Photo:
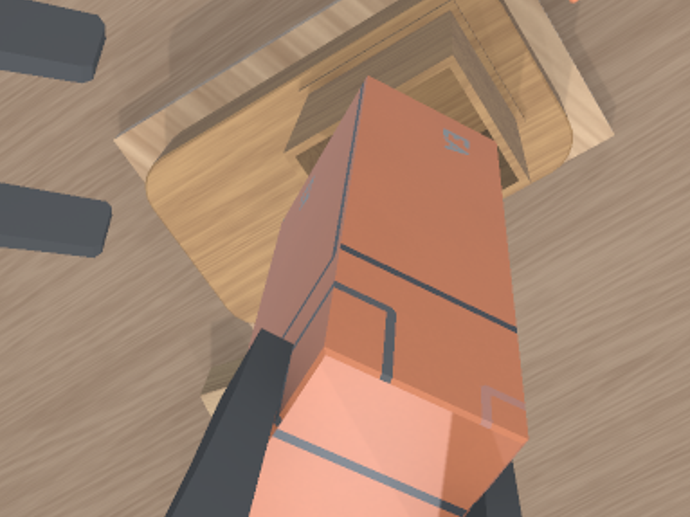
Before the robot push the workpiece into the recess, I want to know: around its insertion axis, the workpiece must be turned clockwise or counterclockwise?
Clockwise
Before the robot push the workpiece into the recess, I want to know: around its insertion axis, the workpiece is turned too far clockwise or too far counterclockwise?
Too far counterclockwise
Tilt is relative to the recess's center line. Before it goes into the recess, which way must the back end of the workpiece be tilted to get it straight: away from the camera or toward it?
The back end must be tilted 8° toward the camera.
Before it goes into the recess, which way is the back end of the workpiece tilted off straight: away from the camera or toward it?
The back end is tilted 8° away from the camera.
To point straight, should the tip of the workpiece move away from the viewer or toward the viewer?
away
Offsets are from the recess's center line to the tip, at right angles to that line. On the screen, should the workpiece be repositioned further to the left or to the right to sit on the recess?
It should be repositioned further to the right.
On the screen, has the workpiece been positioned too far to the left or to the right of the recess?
It has been positioned too far to the left.
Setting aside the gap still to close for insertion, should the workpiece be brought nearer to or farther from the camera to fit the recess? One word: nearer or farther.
farther
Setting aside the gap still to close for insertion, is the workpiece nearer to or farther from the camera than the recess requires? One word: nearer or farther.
nearer
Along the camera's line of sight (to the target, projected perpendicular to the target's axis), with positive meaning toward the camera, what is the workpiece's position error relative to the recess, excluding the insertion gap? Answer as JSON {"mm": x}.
{"mm": 3}
